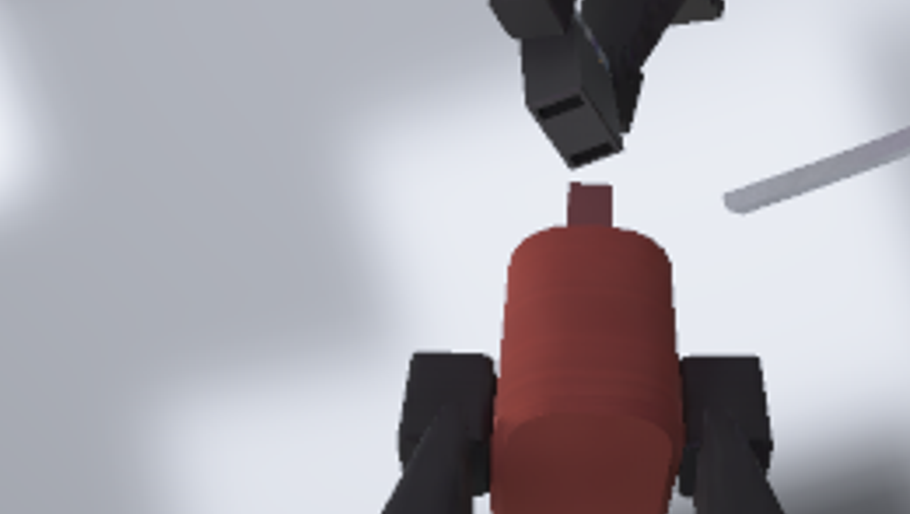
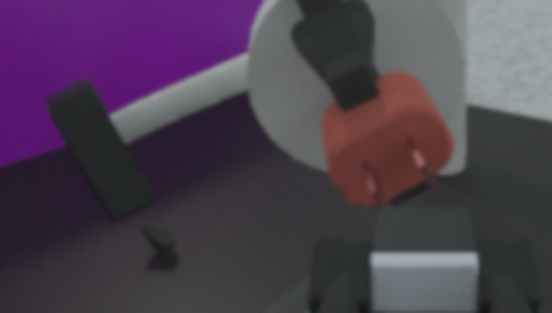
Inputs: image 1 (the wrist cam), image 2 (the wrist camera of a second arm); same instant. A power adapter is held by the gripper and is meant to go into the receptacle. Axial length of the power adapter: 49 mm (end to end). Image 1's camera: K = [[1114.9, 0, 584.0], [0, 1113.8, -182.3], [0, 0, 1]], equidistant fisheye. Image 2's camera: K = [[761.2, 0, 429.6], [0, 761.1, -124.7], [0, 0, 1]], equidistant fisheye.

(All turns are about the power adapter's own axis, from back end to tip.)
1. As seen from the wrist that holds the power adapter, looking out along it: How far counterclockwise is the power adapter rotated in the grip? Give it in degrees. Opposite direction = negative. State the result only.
-3.9
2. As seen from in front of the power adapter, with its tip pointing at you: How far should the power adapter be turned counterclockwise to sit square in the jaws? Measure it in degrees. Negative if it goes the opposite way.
-3.9
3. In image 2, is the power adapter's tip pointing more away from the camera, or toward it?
Toward
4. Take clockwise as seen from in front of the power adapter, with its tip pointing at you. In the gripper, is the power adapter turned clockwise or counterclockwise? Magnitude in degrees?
Counterclockwise, 3.9°
